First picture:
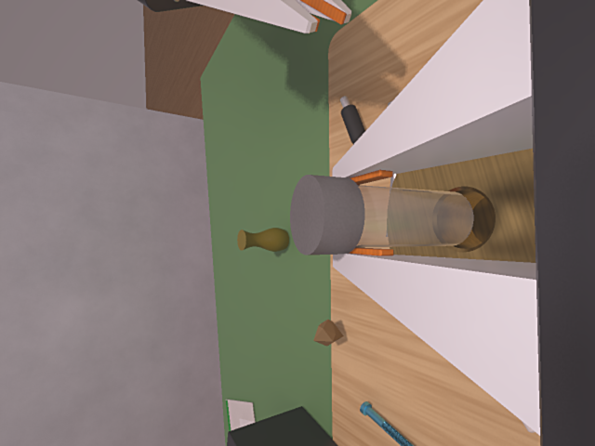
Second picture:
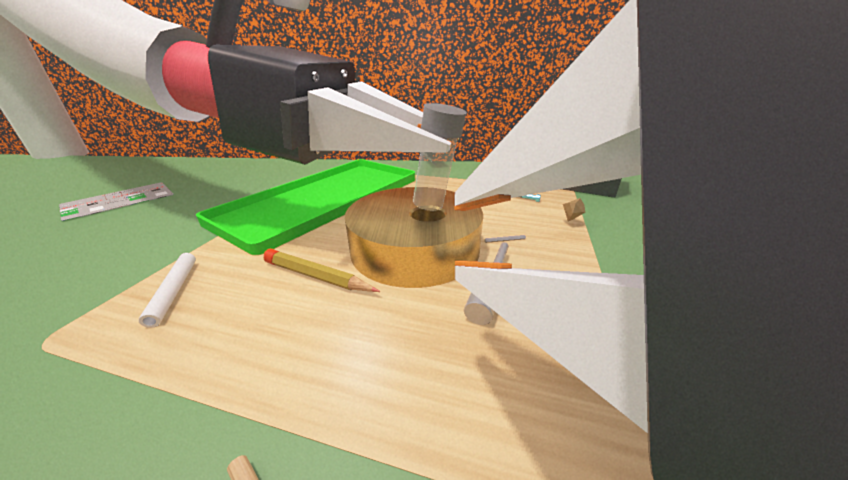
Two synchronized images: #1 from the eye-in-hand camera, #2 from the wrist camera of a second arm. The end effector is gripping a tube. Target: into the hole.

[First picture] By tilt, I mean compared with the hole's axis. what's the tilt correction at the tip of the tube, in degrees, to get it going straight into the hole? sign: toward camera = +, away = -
-10°

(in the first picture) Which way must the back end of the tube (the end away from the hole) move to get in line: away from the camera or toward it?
Toward it
